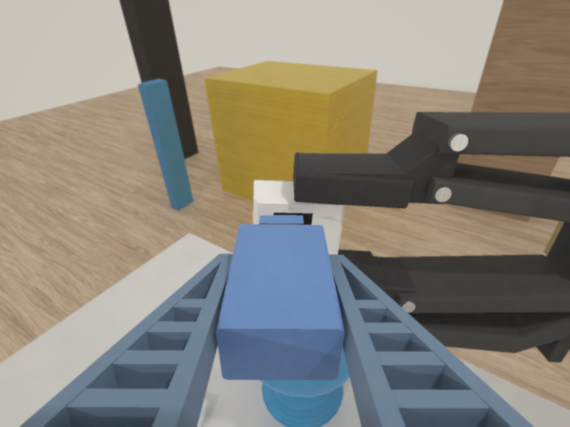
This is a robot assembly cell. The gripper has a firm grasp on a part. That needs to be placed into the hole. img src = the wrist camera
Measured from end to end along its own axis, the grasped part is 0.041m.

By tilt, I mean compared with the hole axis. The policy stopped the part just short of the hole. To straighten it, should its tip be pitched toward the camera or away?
Its tip should be pitched away from the camera.

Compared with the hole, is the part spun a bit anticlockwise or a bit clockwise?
anticlockwise

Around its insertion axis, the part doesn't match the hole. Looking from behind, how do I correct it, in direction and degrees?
Clockwise by 3°

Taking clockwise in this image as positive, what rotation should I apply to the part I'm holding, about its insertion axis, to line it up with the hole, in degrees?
+3°

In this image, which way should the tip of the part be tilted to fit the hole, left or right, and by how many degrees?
Left, 5 degrees

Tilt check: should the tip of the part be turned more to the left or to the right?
left

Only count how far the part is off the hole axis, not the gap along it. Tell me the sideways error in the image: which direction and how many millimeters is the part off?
Left, 3.3 mm

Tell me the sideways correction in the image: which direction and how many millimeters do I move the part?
Right, 3.3 mm

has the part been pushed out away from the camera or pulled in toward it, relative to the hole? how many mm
pulled in toward the camera, 3.8 mm
